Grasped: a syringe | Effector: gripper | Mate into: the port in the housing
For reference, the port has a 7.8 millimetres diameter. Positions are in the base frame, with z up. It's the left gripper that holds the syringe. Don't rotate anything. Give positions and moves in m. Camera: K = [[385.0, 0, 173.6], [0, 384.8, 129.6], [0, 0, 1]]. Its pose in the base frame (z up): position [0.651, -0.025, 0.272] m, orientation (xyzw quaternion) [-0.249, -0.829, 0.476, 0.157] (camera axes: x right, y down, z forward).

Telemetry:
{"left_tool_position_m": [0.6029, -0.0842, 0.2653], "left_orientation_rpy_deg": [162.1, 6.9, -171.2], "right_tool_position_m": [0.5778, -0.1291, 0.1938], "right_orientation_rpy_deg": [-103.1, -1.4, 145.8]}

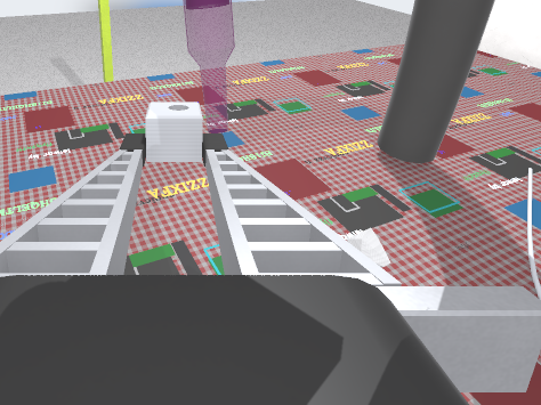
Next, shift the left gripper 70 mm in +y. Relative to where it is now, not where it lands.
[0.0000, 0.0700, 0.0000]
